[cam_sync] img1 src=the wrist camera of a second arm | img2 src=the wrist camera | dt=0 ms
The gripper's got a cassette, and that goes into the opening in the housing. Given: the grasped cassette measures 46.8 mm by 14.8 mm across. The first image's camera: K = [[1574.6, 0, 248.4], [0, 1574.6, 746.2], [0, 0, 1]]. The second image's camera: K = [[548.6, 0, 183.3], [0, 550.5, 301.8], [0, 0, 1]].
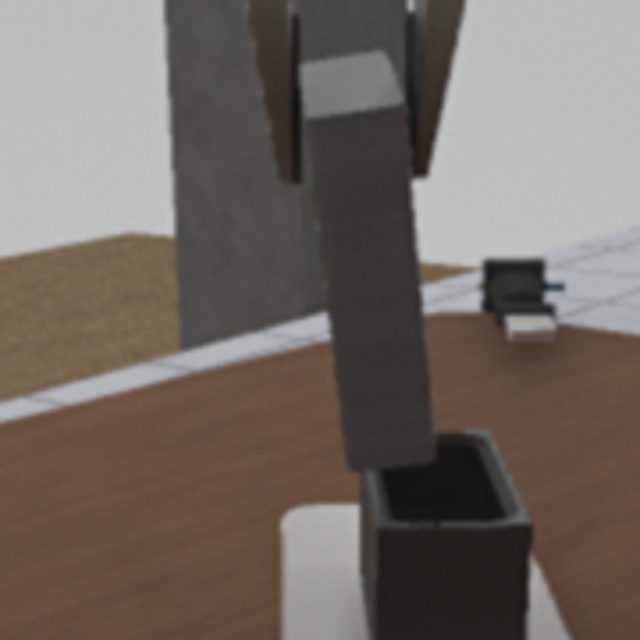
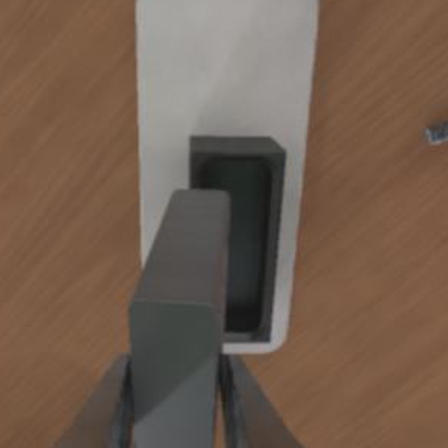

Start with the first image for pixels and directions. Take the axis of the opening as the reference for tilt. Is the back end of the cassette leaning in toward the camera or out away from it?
toward
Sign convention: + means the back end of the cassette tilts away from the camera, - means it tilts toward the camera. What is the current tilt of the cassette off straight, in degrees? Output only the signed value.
-6.5
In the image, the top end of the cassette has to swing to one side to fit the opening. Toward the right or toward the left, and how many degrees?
Toward the right, 6.0°
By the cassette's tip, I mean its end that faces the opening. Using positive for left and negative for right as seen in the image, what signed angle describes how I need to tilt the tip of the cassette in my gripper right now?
6.0°
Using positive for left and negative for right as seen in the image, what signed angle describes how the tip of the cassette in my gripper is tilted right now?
-6.0°
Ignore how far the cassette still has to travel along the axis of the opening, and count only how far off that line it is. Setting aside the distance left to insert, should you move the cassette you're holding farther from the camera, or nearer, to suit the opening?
Farther
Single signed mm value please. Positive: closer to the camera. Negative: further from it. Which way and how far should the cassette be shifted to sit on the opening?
-3
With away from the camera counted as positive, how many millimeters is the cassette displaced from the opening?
-3 mm
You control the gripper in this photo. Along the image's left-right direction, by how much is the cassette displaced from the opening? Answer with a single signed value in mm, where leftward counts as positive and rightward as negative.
+10 mm
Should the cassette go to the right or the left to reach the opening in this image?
The right
